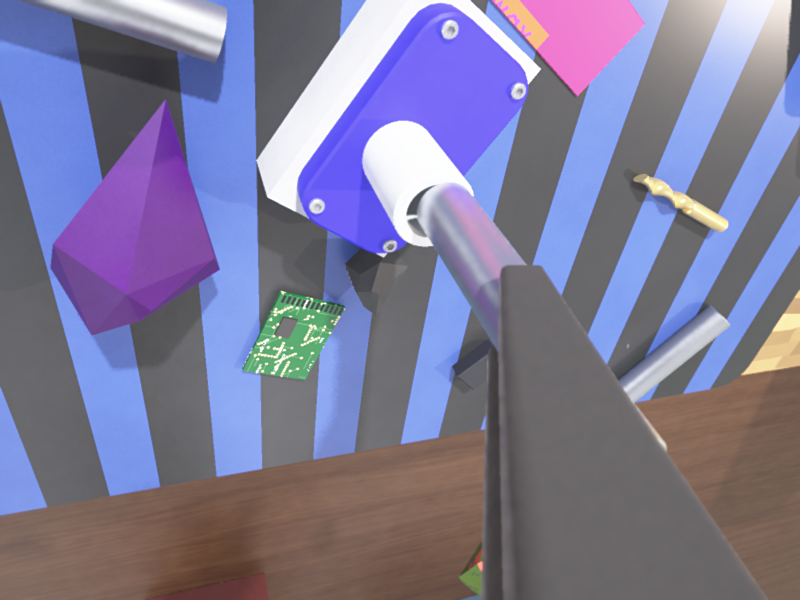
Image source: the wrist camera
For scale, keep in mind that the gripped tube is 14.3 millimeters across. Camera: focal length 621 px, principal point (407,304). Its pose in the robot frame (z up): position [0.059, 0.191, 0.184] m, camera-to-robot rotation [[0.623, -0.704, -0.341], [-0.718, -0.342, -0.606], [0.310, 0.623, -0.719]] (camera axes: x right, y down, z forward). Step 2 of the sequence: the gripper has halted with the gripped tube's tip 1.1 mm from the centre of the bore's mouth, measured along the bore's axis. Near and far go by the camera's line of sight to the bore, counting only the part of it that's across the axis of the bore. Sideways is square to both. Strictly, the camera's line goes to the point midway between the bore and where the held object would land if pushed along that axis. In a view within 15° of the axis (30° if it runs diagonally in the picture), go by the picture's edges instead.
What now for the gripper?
Shift the gripped tube 2.4 mm to the left. Then push it straight in.
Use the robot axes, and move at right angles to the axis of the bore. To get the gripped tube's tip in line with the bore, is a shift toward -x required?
yes
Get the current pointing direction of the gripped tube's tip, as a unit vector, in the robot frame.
[0.00, 0.00, -1.00]
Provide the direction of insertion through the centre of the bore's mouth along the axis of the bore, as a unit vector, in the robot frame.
[0.00, 0.00, -1.00]
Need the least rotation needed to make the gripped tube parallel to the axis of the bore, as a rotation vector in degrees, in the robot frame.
[0, 0, 0]
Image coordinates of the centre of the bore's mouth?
(434,211)
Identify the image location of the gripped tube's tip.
(444,208)
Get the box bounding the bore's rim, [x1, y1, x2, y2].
[405, 184, 463, 237]
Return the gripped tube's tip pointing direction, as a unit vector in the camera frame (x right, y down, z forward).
[-0.31, -0.62, 0.72]
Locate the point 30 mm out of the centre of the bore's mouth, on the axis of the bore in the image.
(483,285)
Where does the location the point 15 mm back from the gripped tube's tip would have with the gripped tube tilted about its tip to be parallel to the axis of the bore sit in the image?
(468,242)
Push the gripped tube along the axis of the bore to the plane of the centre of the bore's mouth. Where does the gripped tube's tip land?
(443,205)
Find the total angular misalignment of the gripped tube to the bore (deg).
0°
